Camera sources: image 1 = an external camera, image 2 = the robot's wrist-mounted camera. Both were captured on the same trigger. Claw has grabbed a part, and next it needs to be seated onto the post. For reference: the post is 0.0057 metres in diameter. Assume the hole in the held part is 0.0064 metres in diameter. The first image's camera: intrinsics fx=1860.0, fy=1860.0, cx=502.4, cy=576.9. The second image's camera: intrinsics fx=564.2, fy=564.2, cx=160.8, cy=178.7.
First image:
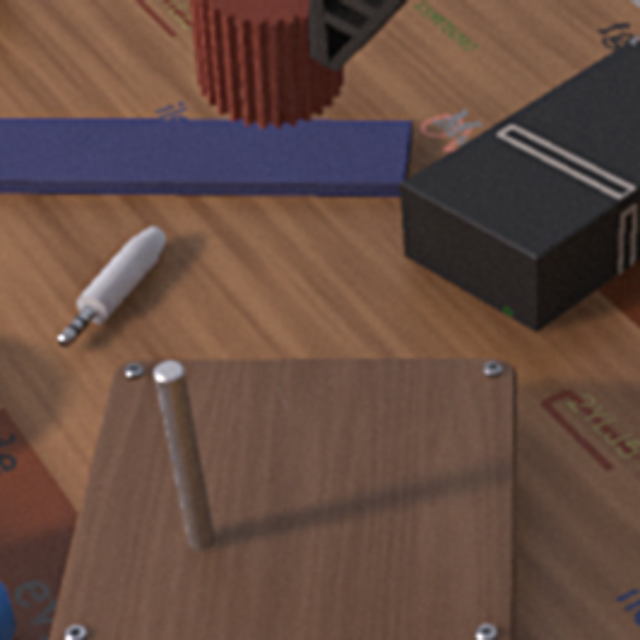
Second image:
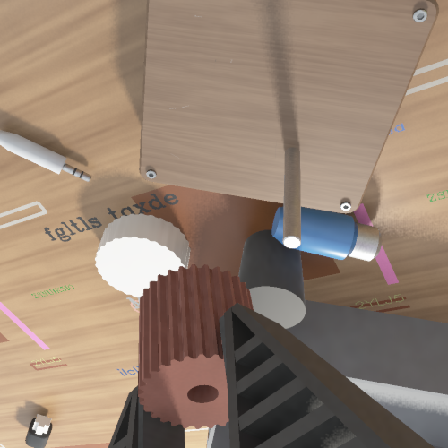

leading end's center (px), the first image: (270, 76)
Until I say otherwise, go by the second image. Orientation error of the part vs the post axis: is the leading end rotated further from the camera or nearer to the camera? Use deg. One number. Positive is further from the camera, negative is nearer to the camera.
4
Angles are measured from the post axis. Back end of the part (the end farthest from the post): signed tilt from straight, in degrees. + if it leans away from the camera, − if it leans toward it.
-4°
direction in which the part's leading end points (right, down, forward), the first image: [-0.07, 0.53, 0.85]
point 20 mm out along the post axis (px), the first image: (152, 284)
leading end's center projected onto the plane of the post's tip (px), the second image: (215, 178)
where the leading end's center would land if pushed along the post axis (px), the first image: (295, 279)
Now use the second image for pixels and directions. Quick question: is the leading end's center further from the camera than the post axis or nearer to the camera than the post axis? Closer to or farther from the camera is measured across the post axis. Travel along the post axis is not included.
nearer
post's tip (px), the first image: (169, 369)
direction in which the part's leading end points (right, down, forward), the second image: [-0.02, -0.60, 0.80]
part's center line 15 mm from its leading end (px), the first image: (267, 10)
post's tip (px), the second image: (292, 242)
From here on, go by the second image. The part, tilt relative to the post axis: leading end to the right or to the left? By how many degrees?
left, 11 deg
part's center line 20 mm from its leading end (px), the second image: (201, 379)
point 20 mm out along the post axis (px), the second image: (291, 293)
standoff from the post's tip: 45.4 mm
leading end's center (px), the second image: (195, 303)
